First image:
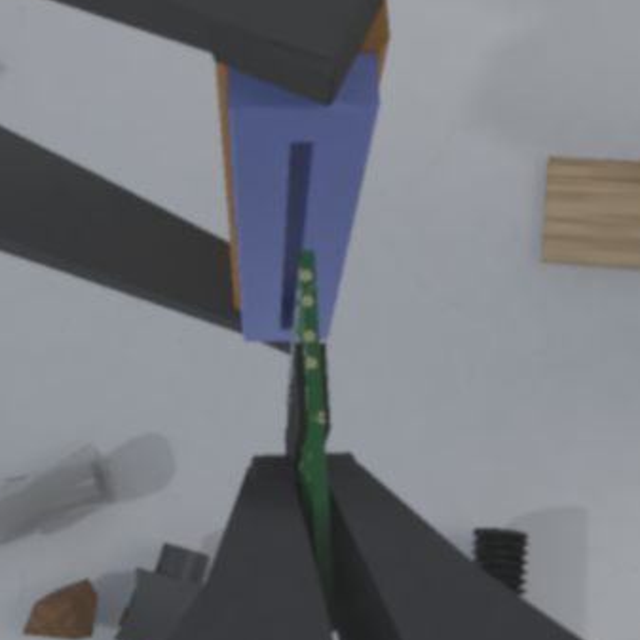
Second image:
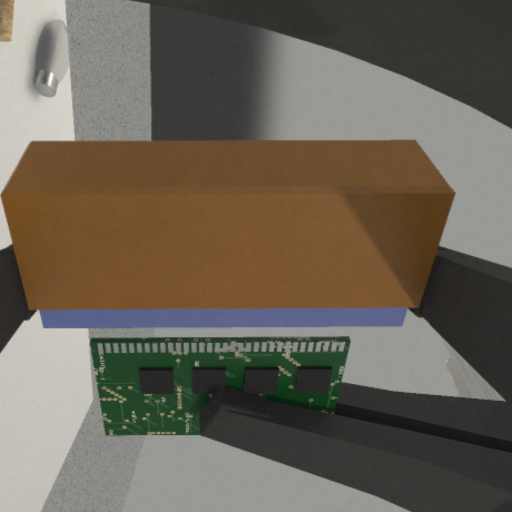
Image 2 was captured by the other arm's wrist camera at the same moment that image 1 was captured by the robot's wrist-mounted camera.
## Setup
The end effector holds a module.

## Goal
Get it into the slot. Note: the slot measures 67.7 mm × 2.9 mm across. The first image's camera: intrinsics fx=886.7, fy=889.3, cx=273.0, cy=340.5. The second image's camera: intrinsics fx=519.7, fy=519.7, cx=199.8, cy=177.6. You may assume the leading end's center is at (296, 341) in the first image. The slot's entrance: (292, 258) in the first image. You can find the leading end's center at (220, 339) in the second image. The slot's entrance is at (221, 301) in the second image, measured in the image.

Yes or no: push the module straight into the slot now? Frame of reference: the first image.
Yes. It's lined up and straight, so guide it straight in.
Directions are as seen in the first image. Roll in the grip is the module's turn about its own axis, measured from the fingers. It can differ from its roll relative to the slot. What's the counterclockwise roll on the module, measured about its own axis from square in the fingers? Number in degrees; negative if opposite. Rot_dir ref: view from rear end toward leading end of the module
0
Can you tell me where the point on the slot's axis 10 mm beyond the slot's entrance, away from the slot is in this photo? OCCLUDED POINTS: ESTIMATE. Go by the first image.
(295, 319)
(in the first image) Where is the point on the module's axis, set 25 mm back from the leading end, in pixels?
(304, 510)
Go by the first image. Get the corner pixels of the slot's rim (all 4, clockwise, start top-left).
(289, 142), (314, 142), (294, 329), (279, 330)
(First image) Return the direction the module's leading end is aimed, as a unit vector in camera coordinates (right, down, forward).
[-0.04, -0.95, 0.31]
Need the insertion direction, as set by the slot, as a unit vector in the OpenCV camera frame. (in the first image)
[-0.04, -0.95, 0.31]
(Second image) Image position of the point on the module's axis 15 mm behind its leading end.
(219, 376)
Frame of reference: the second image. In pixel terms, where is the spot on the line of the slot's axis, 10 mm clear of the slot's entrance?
(220, 329)
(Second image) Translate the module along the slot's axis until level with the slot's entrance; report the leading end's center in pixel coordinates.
(221, 301)
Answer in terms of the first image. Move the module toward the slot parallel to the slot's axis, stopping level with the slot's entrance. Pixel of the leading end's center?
(292, 258)
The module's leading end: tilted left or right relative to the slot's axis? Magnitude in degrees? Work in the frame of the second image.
0°
